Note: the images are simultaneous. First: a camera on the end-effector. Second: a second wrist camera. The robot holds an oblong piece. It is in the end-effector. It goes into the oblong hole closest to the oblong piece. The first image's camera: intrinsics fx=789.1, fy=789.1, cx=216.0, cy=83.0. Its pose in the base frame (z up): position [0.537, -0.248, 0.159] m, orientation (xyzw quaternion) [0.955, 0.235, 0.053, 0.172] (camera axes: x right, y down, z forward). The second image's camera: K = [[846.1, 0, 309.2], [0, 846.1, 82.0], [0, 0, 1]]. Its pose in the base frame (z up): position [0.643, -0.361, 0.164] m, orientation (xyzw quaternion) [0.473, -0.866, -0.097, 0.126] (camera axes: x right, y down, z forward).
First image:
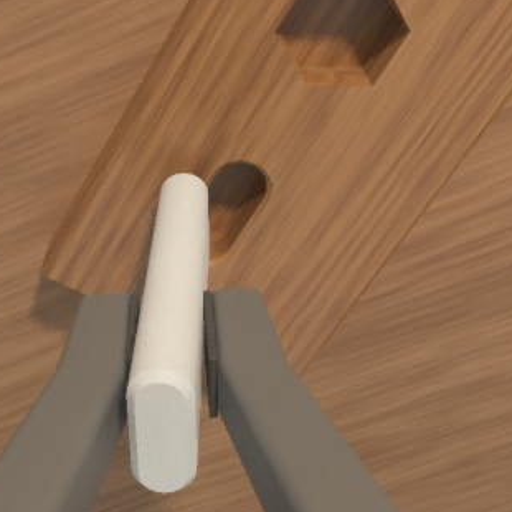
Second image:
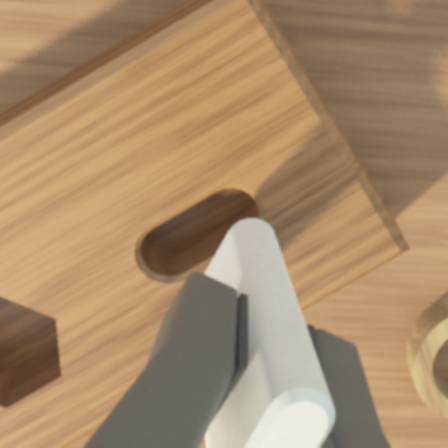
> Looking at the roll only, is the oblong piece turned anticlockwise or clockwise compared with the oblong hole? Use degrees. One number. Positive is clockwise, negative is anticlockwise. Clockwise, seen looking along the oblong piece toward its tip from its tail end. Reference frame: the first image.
-30
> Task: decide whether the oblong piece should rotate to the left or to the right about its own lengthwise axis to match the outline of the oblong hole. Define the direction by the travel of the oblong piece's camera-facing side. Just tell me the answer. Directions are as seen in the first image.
Right
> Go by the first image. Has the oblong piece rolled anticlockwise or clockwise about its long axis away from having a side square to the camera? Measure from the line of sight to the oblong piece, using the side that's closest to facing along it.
Anticlockwise
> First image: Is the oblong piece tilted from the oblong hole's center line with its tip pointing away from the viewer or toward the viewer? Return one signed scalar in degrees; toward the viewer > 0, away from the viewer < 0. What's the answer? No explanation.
3
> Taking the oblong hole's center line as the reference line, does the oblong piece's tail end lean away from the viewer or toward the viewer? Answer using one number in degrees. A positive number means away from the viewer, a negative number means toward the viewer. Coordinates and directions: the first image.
3
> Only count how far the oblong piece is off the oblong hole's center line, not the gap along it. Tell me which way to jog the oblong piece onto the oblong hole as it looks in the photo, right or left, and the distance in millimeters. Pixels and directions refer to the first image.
Right, 7.7 millimeters
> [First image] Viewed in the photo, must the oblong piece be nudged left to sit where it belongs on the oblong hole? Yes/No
No
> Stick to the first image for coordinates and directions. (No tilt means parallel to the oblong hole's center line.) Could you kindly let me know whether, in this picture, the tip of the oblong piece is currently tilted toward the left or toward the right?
The tip is tilted toward the right.
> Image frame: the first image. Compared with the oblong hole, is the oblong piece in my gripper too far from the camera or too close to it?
It's too close to the camera.
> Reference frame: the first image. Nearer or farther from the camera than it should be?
nearer
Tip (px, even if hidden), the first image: (185, 220)
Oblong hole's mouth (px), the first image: (223, 215)
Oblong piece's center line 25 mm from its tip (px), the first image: (176, 301)
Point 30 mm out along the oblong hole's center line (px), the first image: (228, 304)
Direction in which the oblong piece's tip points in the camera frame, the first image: [0.02, -0.40, 0.92]
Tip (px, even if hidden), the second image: (232, 268)
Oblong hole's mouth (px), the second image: (199, 235)
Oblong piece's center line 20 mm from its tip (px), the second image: (244, 324)
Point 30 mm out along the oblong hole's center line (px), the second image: (200, 321)
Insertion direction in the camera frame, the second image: [-0.13, -0.29, 0.95]
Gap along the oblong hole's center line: 0.43 cm
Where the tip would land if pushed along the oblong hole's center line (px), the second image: (231, 257)
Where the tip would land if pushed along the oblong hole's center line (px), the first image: (185, 209)
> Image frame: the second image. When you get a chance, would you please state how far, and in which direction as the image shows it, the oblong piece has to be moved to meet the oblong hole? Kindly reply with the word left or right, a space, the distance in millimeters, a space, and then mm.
left 5.9 mm
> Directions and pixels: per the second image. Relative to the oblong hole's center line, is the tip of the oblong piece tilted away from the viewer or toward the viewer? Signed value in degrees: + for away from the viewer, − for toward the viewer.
1
